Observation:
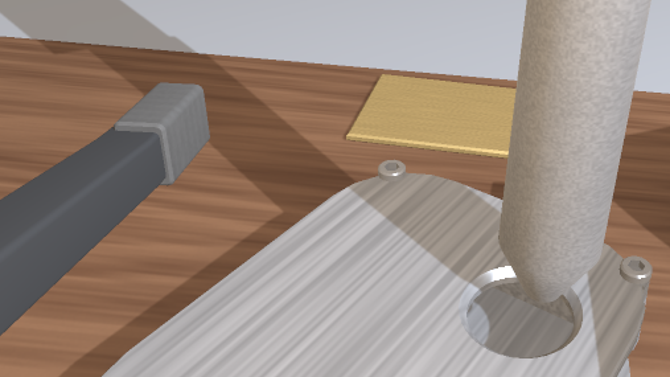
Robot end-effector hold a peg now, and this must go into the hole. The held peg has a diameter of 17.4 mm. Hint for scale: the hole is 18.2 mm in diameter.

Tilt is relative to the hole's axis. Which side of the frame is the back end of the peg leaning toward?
Right

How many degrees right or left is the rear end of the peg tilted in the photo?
2° right.

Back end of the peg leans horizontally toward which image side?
Right

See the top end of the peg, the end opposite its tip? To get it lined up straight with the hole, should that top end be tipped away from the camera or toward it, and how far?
Toward the camera, 2 degrees.

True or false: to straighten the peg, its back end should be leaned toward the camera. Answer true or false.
true

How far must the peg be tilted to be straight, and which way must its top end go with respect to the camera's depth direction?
2 degrees, top end toward the camera

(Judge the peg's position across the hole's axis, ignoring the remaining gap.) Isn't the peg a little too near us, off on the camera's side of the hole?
No

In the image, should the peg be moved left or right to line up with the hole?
Left

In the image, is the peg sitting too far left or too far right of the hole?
Right

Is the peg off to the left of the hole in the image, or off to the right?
It's off to the right.
